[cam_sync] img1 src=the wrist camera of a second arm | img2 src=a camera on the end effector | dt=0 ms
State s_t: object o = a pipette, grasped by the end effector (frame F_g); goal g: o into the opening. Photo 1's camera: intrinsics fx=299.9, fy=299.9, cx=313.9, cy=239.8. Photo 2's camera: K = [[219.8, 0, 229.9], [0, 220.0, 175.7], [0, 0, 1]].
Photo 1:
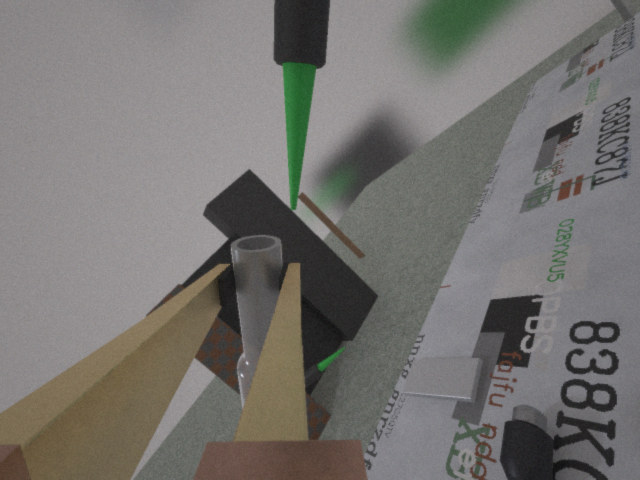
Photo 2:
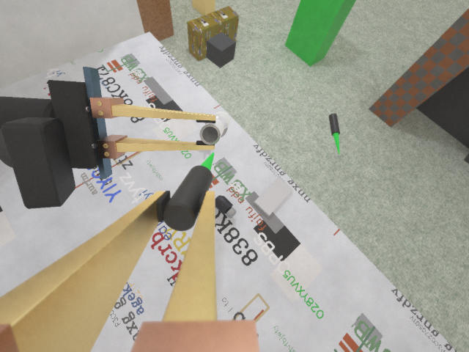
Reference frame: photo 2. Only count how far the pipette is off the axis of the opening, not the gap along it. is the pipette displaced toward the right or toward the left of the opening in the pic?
toward the right
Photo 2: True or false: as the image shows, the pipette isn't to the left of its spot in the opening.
True
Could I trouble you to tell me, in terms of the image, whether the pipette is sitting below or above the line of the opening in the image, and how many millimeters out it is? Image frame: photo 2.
Below, 15.4 mm
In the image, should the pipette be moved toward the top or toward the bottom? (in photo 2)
Top
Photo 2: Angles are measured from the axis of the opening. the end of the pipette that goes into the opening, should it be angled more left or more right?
left
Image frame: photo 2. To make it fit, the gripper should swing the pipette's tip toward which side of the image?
Left
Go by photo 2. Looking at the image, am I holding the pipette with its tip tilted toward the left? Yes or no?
No
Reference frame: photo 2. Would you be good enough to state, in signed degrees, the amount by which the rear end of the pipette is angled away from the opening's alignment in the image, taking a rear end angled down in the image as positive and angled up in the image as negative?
+5.0°
